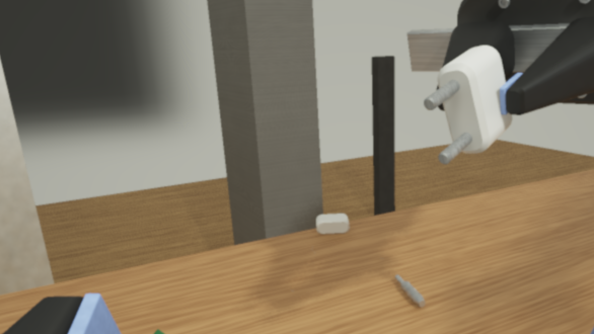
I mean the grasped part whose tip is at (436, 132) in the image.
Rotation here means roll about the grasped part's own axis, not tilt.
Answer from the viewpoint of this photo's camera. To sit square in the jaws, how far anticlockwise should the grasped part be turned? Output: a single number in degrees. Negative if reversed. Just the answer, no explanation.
-9.7
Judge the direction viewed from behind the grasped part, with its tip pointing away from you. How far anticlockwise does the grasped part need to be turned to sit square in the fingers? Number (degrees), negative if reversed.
9.7
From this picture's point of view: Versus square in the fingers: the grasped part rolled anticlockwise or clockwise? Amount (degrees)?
anticlockwise, 9.7°
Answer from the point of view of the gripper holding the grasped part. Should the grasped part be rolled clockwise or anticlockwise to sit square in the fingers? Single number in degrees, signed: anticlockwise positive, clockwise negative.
9.7
